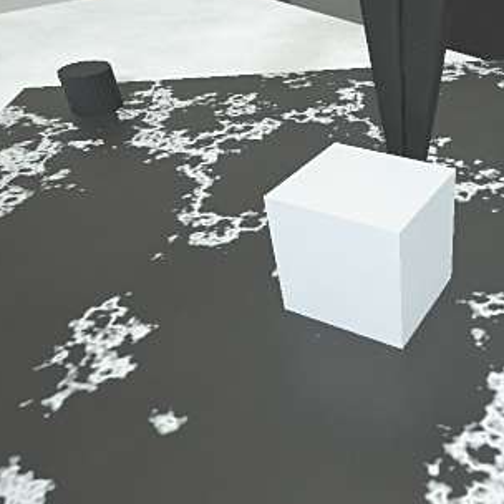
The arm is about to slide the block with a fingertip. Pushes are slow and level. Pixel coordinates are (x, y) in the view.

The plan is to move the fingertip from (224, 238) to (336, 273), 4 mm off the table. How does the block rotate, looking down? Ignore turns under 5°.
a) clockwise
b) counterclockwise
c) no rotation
c
